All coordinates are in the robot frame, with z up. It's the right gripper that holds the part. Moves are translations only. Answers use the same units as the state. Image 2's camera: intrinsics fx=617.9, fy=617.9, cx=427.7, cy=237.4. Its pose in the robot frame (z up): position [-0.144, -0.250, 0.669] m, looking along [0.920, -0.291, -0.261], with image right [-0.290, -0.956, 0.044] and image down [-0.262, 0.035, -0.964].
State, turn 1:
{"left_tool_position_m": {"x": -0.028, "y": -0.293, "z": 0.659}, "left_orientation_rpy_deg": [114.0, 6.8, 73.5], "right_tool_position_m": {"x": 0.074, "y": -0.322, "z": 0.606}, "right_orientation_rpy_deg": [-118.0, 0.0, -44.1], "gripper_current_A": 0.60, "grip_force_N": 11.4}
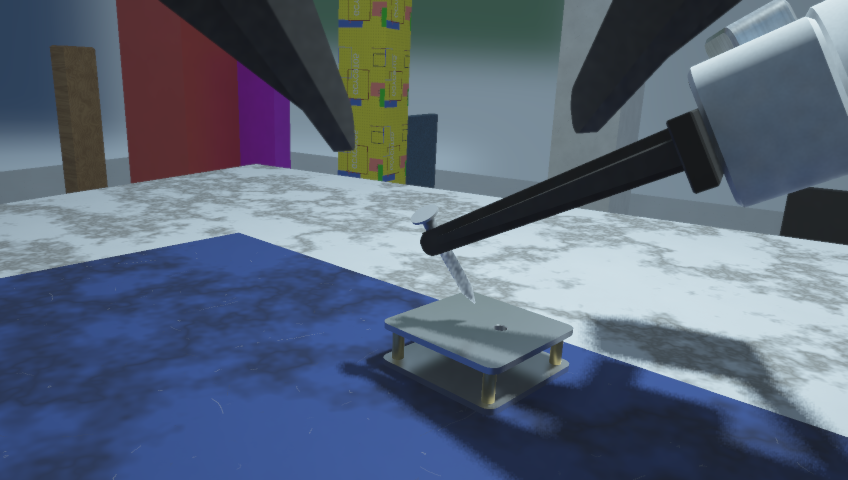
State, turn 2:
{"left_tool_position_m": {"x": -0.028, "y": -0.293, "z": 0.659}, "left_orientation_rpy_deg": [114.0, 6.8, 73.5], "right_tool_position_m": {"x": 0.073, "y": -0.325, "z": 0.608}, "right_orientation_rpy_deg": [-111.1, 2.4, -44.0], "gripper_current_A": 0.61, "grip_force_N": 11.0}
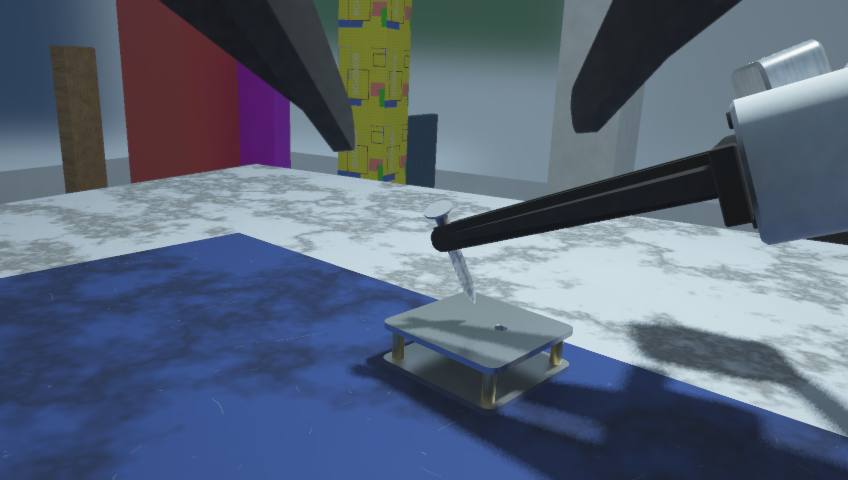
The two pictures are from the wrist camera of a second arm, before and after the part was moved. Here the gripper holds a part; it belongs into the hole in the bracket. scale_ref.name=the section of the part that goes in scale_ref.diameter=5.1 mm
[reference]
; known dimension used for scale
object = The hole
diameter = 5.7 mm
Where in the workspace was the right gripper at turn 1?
{"x": 0.074, "y": -0.322, "z": 0.606}
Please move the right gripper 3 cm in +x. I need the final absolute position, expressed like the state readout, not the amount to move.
{"x": 0.103, "y": -0.325, "z": 0.608}
